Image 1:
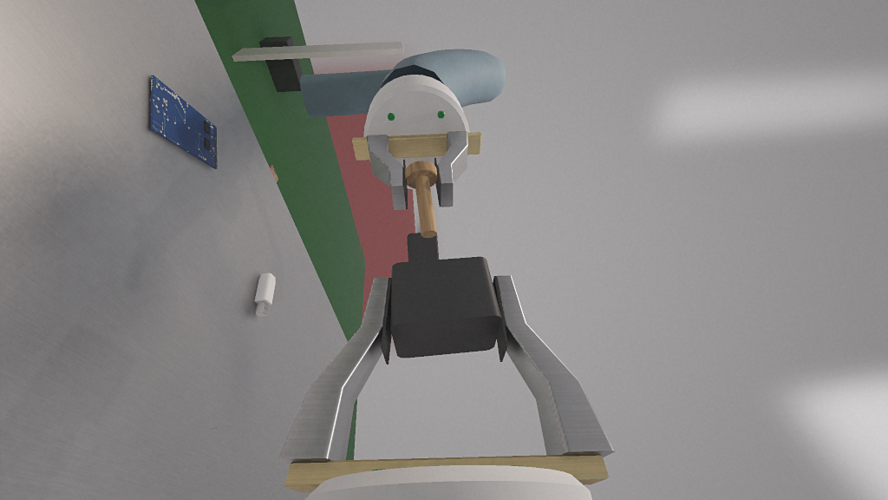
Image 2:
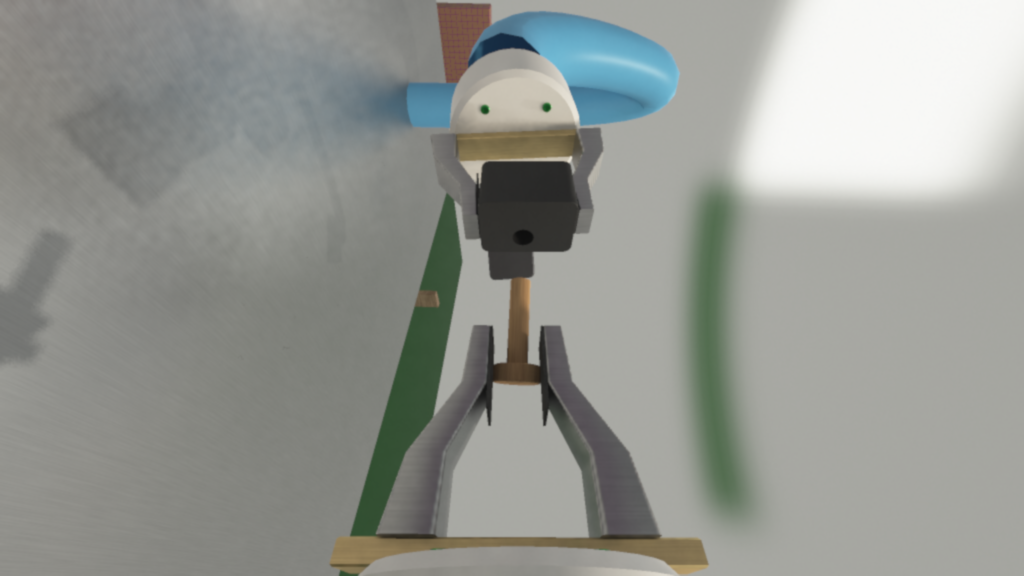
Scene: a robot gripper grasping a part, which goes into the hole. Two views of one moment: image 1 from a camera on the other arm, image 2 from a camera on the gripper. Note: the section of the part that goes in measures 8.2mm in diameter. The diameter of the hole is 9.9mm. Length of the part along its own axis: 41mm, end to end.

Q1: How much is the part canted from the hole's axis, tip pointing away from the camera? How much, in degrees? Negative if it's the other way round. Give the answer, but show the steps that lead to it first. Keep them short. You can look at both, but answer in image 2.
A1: If it were straight, the part would be seen about 51° from end-on
It's seen about 69° from end-on
Its back end leans 69 - 51 = 18° away from the camera, so its tip points toward the camera
Answer: -18
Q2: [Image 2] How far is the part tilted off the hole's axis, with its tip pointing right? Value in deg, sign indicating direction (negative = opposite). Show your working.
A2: Tip at (520, 281)
30 mm back along its center line: (517, 353)
If it were straight, that would be at (521, 344)
The difference has a component of 4.4 px left
At about 2.66 px/mm, that's 4.4 / 2.66 = 1.7 mm
Its back end leans asin(1.7 / 30) = 3° that way, so its tip points right
Answer: 3
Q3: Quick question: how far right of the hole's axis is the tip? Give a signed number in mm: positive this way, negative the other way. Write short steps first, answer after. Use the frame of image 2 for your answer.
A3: Tip at (520, 281), hole at (523, 237)
Gap along the axis ≈ 26.1 mm
Pushed straight in, it lands at (519, 237)
Its miss has a component of 3.2 px left
Scale that way ≈ 2.16 px/mm
Offset = 3.2 / 2.16 = 1.5 mm
Answer: -1.5
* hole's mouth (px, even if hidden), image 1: (436, 273)
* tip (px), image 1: (429, 234)
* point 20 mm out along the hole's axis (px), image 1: (432, 242)
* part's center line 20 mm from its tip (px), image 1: (424, 202)
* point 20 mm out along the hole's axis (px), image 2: (523, 270)
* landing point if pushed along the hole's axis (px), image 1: (432, 273)
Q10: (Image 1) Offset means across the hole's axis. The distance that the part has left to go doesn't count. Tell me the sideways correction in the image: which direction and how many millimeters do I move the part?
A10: Right, 1.5 mm
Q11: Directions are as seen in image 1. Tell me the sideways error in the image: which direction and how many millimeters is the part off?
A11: Left, 1.5 mm
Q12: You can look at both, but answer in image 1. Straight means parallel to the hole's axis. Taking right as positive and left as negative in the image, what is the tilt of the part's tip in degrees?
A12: 2°
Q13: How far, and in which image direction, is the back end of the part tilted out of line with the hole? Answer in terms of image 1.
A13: 2° to the left
